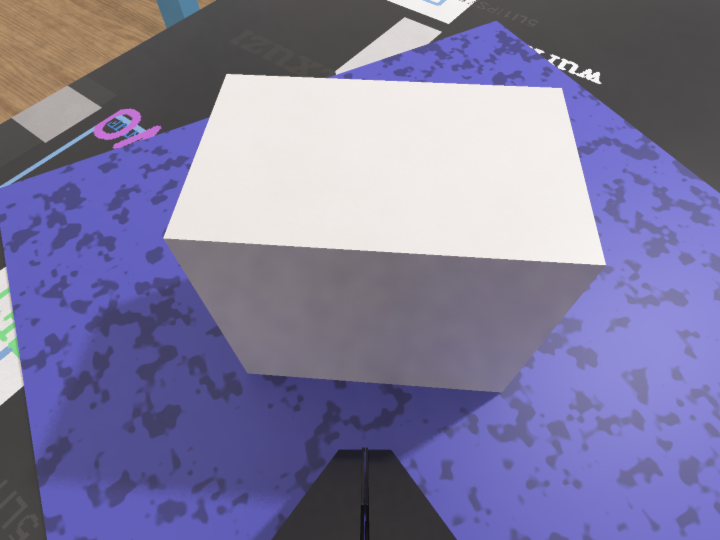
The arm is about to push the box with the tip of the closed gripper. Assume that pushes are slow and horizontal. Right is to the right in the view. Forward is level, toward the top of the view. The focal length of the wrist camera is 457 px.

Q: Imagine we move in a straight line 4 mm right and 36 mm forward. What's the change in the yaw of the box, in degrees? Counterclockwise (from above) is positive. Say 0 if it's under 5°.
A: 0

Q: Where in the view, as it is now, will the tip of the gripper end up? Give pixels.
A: (378, 341)

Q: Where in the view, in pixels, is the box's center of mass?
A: (380, 252)

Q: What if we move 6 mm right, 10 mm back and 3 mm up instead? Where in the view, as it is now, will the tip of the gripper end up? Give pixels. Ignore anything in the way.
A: (388, 500)

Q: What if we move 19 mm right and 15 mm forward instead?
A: (430, 404)

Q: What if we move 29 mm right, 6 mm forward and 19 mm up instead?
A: (482, 421)
